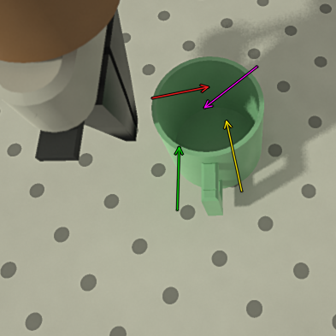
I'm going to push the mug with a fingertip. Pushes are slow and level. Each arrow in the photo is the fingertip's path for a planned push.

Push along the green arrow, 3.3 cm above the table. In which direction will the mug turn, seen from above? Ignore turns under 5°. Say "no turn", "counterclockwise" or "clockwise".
clockwise
